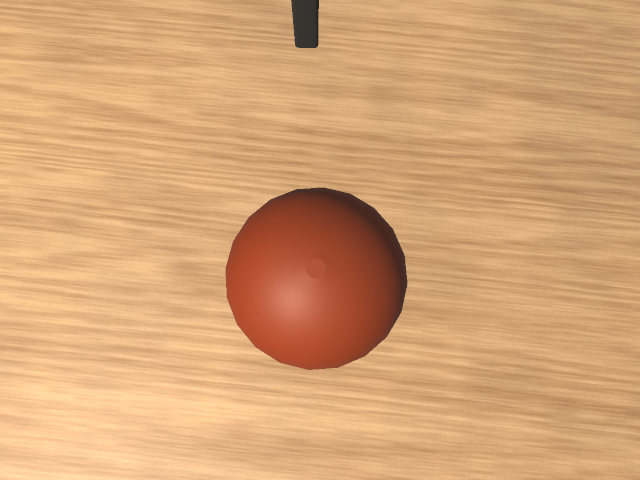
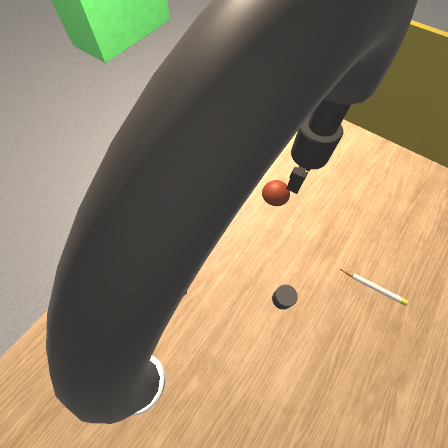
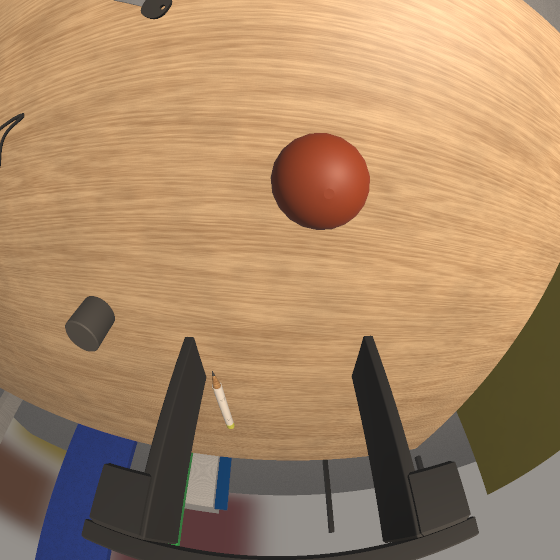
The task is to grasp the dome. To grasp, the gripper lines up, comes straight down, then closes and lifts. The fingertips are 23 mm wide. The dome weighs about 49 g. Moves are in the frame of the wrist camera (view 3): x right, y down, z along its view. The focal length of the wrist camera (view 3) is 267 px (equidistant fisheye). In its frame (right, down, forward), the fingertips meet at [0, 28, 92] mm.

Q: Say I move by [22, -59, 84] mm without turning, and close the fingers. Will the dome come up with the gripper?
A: No.
